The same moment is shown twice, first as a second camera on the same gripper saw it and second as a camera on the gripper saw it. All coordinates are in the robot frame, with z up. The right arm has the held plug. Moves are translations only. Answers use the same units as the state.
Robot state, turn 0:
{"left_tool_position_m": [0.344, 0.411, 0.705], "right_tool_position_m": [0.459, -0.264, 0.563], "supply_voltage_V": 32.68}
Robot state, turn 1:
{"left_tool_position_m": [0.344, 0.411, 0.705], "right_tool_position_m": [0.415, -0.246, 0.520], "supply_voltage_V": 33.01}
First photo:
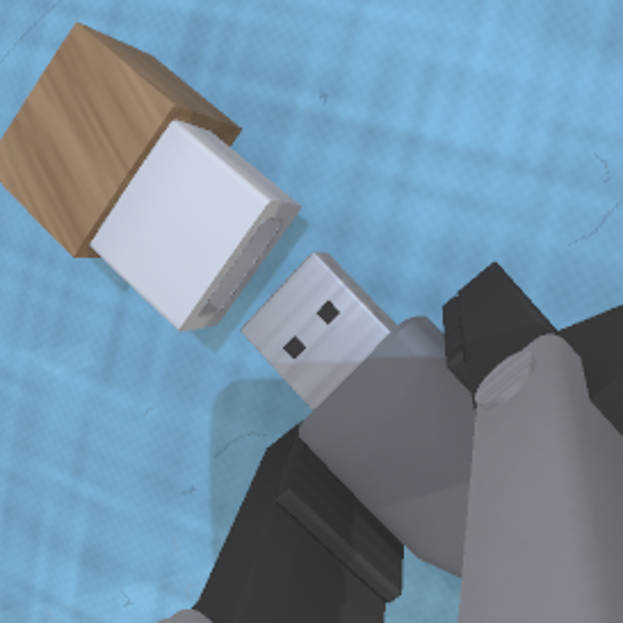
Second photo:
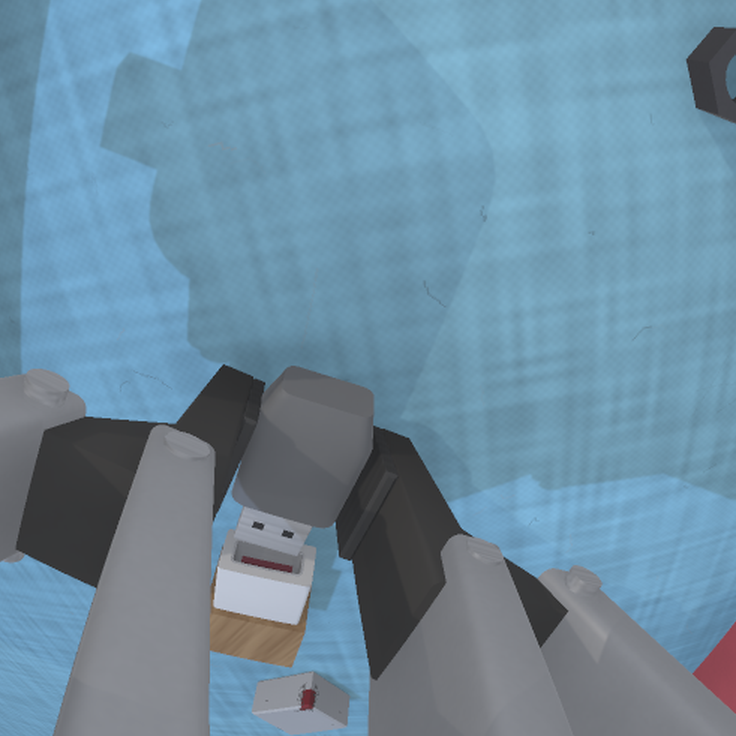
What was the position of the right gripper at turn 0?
[0.459, -0.264, 0.563]

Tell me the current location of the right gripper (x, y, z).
[0.415, -0.246, 0.520]
